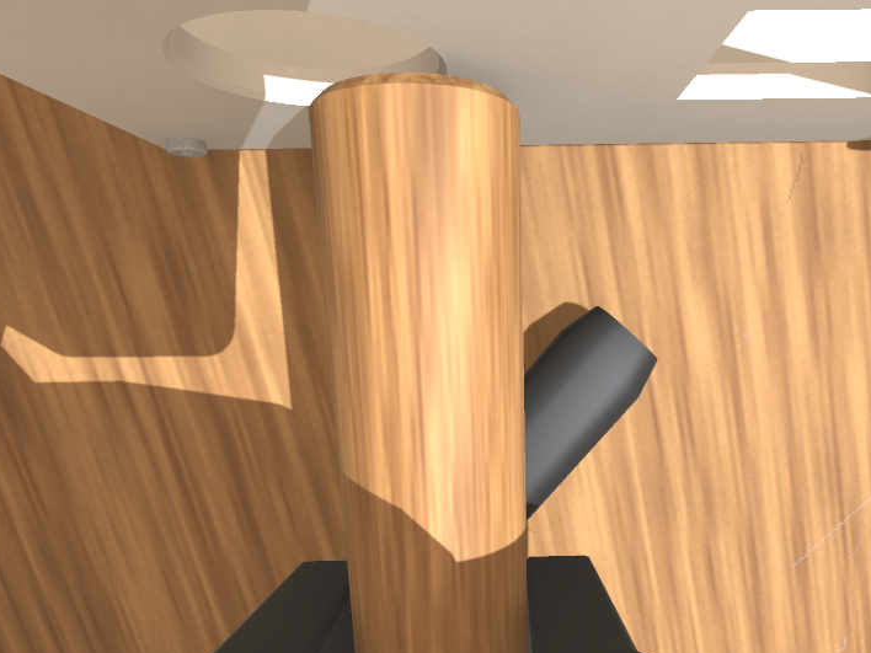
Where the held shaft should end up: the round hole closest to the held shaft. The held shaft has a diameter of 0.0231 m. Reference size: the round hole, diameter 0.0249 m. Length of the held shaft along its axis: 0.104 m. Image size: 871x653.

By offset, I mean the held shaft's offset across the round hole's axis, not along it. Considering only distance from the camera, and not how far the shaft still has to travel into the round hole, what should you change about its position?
Move it closer to the camera

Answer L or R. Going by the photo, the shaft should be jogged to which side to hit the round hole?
L
